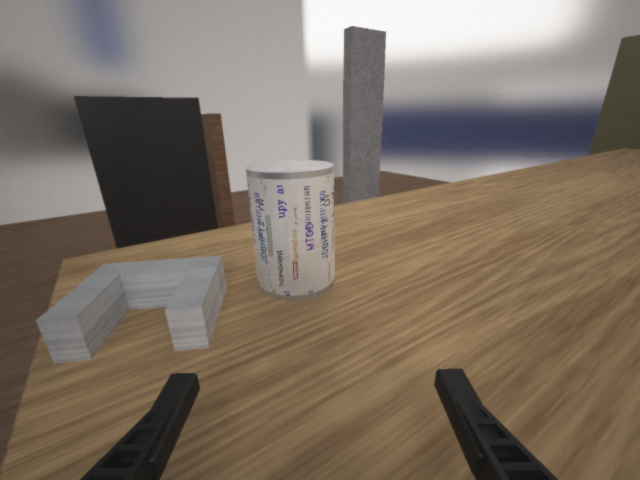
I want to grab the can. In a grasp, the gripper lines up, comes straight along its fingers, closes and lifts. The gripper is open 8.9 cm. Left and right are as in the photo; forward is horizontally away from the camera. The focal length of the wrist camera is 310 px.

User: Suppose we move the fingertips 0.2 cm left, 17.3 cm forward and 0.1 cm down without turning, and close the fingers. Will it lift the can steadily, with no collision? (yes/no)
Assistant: no

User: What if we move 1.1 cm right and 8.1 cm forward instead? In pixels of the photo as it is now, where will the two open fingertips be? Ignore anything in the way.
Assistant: [263, 278] and [407, 275]

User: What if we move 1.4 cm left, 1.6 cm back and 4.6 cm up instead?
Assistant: [103, 299] and [424, 293]

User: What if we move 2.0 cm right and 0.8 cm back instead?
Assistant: [246, 397] and [498, 393]
